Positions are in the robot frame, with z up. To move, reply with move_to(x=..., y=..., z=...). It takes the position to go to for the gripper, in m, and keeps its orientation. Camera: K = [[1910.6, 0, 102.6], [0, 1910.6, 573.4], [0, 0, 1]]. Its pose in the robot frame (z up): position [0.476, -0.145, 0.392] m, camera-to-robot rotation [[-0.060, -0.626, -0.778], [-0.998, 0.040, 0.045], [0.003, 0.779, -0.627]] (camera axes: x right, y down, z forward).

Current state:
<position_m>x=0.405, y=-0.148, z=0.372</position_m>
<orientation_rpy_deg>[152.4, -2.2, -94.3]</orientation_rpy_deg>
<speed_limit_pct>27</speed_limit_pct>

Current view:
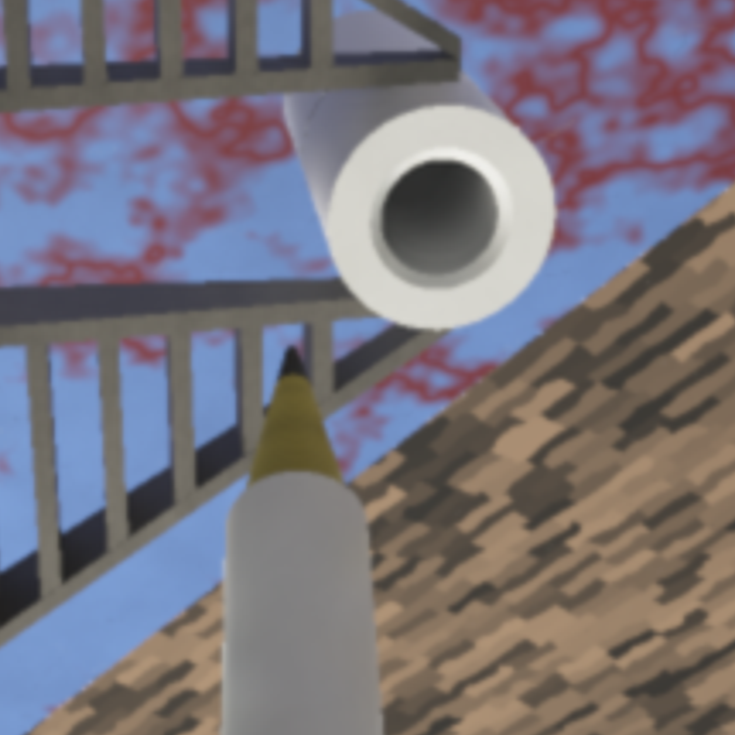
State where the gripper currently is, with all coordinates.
x=0.405, y=-0.148, z=0.372
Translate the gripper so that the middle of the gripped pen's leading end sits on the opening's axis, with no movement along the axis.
move_to(x=0.408, y=-0.160, z=0.370)
